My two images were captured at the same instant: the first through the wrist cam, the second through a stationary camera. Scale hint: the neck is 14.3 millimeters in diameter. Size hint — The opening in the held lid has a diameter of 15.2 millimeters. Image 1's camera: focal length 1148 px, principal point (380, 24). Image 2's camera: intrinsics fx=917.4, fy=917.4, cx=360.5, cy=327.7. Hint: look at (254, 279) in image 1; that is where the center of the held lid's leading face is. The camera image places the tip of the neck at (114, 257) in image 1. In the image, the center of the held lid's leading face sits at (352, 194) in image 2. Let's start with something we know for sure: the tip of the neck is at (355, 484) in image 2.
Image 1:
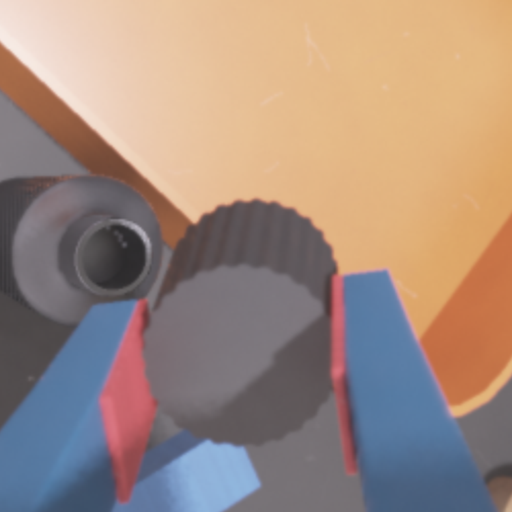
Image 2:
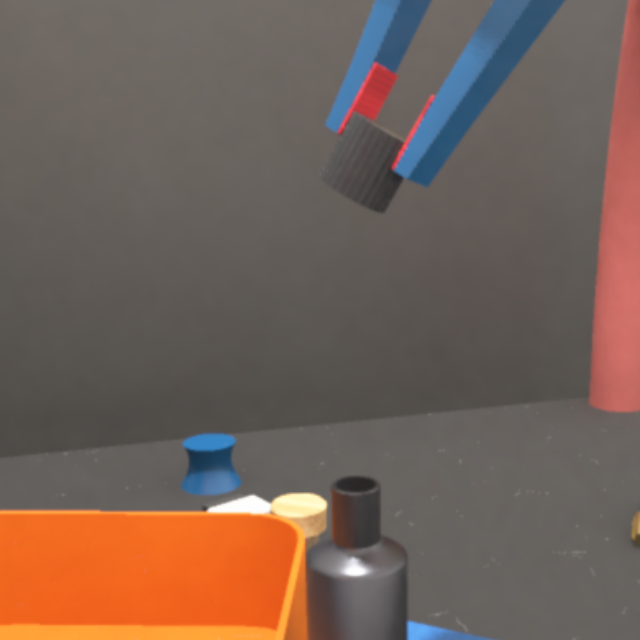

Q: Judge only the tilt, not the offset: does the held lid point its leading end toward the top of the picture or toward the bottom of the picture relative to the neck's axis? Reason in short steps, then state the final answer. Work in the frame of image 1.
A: Leading end at (254, 279)
10 mm back along its center line: (247, 317)
If it were straight, that would be at (284, 285)
The difference has a component of 30.9 px toward the bottom of the picture
At about 9.44 px/mm, that's 30.9 / 9.44 = 3.3 mm
Its rear end leans asin(3.3 / 10) = 19° that way, so its leading end points toward the top of the picture
Answer: Up

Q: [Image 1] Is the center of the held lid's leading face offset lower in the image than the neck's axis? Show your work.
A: Leading end at (254, 279), neck at (114, 257)
Gap along the axis ≈ 83.1 mm
Pushed straight on, it lands at (100, 245)
Its miss has a component of 12.1 px toward the top of the picture
Scale that way ≈ 5.61 px/mm
Offset = 12.1 / 5.61 = 2.2 mm
Answer: No

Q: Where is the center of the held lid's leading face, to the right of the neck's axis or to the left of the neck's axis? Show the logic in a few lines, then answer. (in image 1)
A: Leading end at (254, 279), neck at (114, 257)
Gap along the axis ≈ 83.1 mm
Pushed straight on, it lands at (100, 245)
Its miss has a component of 14.7 px left
Scale that way ≈ 5.53 px/mm
Offset = 14.7 / 5.53 = 2.7 mm
Answer: Left

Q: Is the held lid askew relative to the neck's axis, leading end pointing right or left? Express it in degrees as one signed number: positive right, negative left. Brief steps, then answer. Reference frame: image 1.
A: Leading end at (254, 279)
10 mm back along its center line: (247, 317)
If it were straight, that would be at (284, 285)
The difference has a component of 32.7 px left
At about 8.71 px/mm, that's 32.7 / 8.71 = 3.8 mm
Its rear end leans asin(3.8 / 10) = 22° that way, so its leading end points right
Answer: 22
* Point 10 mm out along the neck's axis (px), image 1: (127, 260)
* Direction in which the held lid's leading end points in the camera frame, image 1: [-0.04, -0.19, 0.98]
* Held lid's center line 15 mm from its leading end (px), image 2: (379, 144)
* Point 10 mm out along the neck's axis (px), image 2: (355, 451)
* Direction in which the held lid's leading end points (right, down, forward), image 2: [-0.48, 0.84, 0.25]
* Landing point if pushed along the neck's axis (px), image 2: (355, 488)

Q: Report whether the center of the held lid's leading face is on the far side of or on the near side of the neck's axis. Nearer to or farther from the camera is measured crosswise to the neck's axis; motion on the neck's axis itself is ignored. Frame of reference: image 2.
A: Near side
